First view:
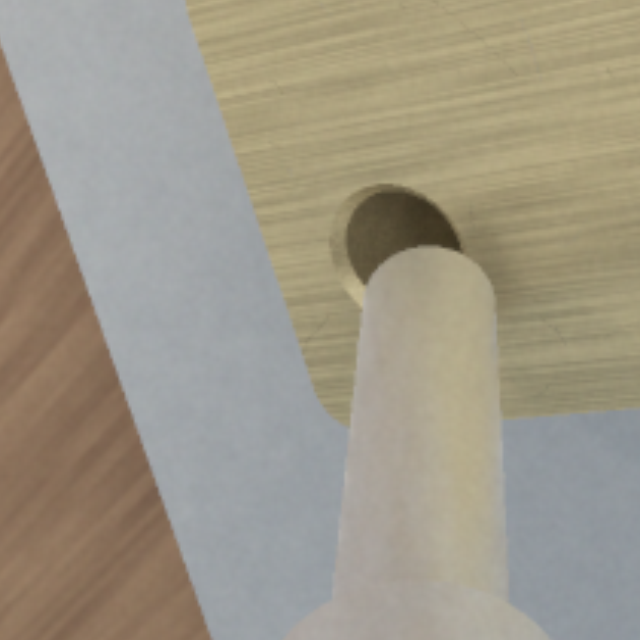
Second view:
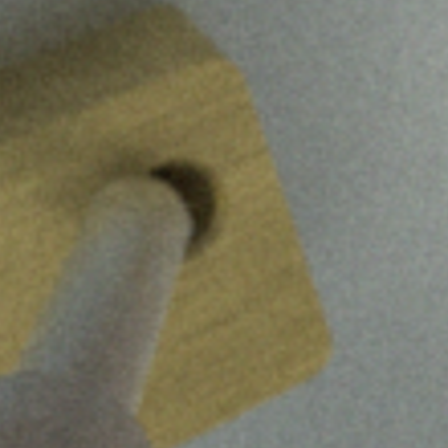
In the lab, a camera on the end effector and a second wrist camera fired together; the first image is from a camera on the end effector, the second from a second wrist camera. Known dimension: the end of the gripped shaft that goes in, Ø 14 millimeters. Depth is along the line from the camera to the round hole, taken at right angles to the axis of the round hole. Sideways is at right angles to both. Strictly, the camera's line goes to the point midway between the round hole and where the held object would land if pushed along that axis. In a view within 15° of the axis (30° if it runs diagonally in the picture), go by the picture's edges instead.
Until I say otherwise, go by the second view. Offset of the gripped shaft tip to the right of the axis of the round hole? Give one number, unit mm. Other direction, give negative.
-3.9
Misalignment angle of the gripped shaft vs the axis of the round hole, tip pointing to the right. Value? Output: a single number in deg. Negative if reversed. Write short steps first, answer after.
Tip at (140, 218)
50 mm back along its center line: (61, 424)
If it were straight, that would be at (256, 422)
The difference has a component of 168.6 px to the left
At about 9.95 px/mm, that's 168.6 / 9.95 = 16.9 mm
Its rear end leans asin(16.9 / 50) = 20° that way, so its tip points to the right
=> 20
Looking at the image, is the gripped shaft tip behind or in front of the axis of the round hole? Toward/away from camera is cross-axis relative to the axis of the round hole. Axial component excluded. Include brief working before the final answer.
The second view: tip at (140, 218), round hole at (171, 214)
The first view: tip at (429, 297), round hole at (398, 256)
Let g be the gap along the axis, d the offset away from the second view's camera, and s the offset to the right in the second view
s ≈ -3.9 mm
In the second view it looks -1.8 mm out along the axis: 0.5 g + 0.86 d + 0.02 s = -1.8
In the first view it looks 0.6 mm out along the axis: 0.59 g - 0.3 d + 0.75 s = 0.6
Solving: g = 3.8 mm, d = -4.2 mm
=> in front
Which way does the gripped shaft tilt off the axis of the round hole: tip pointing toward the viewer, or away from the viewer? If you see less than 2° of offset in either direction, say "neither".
away
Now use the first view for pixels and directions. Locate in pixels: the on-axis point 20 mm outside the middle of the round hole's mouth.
(311, 341)
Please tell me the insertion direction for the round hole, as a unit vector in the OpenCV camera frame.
[0.40, -0.26, 0.88]
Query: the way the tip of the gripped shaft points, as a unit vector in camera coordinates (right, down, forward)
[0.00, -0.31, 0.95]
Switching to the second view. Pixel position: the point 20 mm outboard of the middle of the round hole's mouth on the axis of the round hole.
(212, 280)
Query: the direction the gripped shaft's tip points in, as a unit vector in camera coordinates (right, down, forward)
[0.03, -0.24, 0.97]
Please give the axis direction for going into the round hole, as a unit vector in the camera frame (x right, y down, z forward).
[-0.37, -0.26, 0.89]
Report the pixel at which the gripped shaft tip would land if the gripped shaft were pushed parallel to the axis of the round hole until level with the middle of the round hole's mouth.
(134, 206)
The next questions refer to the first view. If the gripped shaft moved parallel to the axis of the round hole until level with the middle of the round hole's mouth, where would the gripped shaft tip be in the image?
(443, 282)
